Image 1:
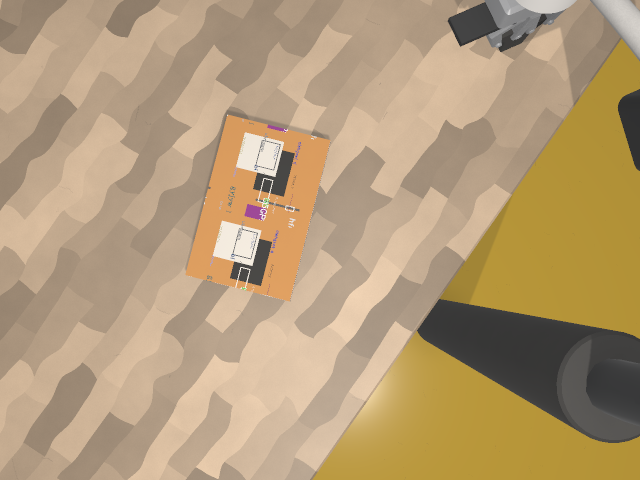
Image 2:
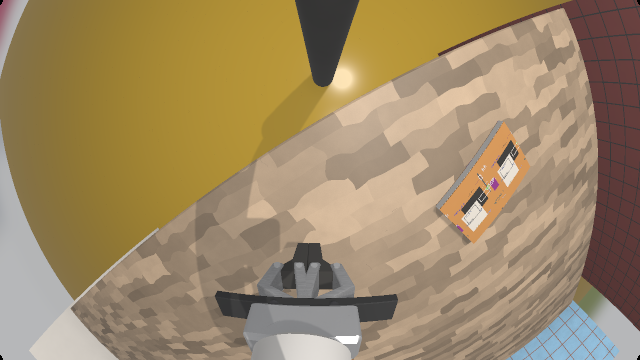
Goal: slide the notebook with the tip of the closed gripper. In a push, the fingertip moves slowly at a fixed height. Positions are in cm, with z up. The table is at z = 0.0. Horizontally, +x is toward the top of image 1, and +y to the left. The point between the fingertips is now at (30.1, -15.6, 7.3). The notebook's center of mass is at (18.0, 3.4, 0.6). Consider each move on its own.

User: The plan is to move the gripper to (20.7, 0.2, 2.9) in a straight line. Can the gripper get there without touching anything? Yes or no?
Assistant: Yes

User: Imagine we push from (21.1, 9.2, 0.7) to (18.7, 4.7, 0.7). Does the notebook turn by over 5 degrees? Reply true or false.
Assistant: false

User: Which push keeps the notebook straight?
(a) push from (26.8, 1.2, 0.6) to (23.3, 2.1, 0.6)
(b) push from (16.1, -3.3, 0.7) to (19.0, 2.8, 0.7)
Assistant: (a)

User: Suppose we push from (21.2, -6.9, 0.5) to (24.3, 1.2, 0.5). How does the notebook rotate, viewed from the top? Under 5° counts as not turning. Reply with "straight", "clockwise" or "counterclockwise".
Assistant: counterclockwise

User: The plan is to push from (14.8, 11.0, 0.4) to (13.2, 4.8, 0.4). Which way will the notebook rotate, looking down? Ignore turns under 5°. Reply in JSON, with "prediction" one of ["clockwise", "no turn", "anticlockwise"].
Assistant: {"prediction": "anticlockwise"}

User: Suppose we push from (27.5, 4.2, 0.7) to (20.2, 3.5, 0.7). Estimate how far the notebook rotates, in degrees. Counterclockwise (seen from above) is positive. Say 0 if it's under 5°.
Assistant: 0

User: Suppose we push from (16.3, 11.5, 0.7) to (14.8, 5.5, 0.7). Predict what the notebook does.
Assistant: It slides, and turns counterclockwise by about 25° (seen from above).

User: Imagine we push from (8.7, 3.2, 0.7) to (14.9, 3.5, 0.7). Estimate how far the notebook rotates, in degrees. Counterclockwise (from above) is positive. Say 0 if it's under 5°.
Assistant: 0

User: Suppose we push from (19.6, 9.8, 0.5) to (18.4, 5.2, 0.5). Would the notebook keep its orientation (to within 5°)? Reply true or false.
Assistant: true

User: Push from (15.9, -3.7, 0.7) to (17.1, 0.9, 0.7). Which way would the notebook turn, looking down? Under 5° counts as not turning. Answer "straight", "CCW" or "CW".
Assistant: straight

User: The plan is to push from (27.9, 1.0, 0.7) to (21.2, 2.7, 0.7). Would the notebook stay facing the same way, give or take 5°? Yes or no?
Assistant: Yes
